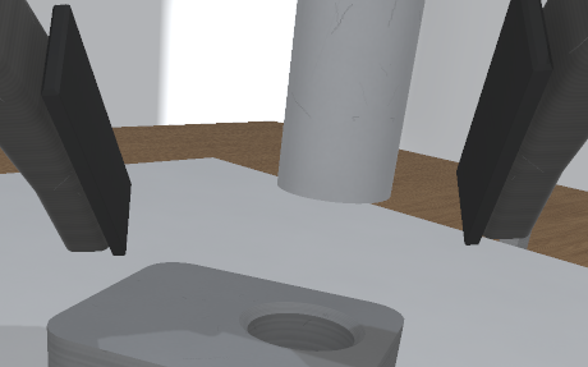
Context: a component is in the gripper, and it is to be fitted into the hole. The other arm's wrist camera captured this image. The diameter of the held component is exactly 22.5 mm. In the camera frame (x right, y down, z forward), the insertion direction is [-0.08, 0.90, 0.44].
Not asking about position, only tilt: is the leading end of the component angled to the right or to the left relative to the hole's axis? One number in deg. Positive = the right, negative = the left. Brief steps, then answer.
Leading end at (333, 189)
30 mm back along its center line: (357, 23)
If it were straight, that would be at (356, 23)
The difference has a component of 0.5 px to the right
At about 5.55 px/mm, that's 0.5 / 5.55 = 0.1 mm
Its top leans asin(0.1 / 30) = 0° that way
=> 0

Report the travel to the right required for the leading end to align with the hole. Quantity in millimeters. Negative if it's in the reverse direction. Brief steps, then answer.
Leading end at (333, 189), hole at (301, 324)
Gap along the axis ≈ 29.0 mm
Pushed straight in, it lands at (314, 323)
Its miss has a component of 12.4 px to the right
Scale that way ≈ 4.66 px/mm
Offset = 12.4 / 4.66 = 2.7 mm
=> -2.7

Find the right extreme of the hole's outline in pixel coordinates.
(355, 331)

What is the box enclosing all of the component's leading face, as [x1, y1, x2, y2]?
[277, 176, 390, 203]

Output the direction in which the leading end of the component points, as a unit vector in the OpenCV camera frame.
[-0.08, 0.89, 0.44]

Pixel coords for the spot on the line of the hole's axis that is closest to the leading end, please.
(319, 189)
